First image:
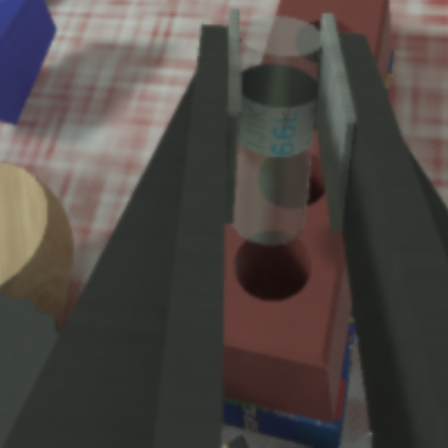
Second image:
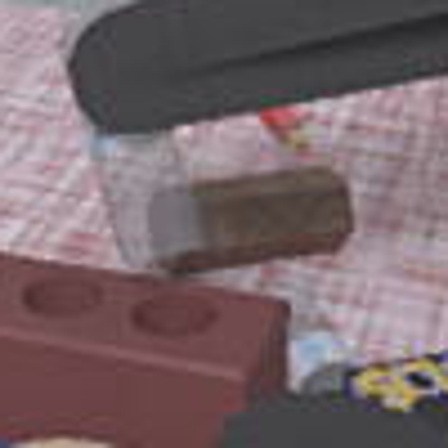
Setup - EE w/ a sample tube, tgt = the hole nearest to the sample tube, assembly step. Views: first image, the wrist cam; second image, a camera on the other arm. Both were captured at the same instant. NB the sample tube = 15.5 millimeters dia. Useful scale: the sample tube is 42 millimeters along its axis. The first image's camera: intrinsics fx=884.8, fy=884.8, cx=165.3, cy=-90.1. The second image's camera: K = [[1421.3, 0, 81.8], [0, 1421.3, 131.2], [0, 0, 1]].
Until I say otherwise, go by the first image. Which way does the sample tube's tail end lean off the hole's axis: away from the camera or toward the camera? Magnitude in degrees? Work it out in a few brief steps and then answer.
Tip at (266, 220)
30 mm back along its center line: (276, 91)
If it were straight, that would be at (250, 122)
The difference has a component of 32.9 px away from the camera
At about 4.18 px/mm, that's 32.9 / 4.18 = 7.9 mm
Its tail end leans asin(7.9 / 30) = 15° that way, so its tip points toward the camera
Answer: Away, 15°
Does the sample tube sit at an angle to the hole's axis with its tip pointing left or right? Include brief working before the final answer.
Tip at (266, 220)
30 mm back along its center line: (276, 91)
If it were straight, that would be at (250, 122)
The difference has a component of 31.5 px right
At about 5.41 px/mm, that's 31.5 / 5.41 = 5.8 mm
Its tail end leans asin(5.8 / 30) = 11° that way, so its tip points left
Answer: Left
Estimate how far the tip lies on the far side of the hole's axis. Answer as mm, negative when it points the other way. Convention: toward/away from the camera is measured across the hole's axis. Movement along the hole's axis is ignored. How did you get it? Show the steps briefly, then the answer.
The first image: tip at (266, 220), hole at (272, 264)
The second image: tip at (164, 251), hole at (174, 315)
Let g be the gap along the axis, d the offset away from the first image's camera, and s the offset to the right in the first image
s ≈ 0.1 mm
In the first image it looks 8.2 mm out along the axis: 0.53 g + 0.85 d = 8.2
In the second image it looks 11.3 mm out along the axis: 0.87 g - 0.01 d + 0.49 s = 11.3
Solving: g = 13.0 mm, d = 1.6 mm
Answer: +1.6
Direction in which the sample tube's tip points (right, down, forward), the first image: [-0.03, 0.94, 0.35]
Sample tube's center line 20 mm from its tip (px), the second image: (133, 145)
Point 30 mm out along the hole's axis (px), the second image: (172, 163)
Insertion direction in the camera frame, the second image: [0.03, 0.93, 0.37]
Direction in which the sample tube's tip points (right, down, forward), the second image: [0.29, 0.94, 0.16]
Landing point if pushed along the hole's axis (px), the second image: (165, 314)
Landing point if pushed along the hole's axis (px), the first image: (271, 257)
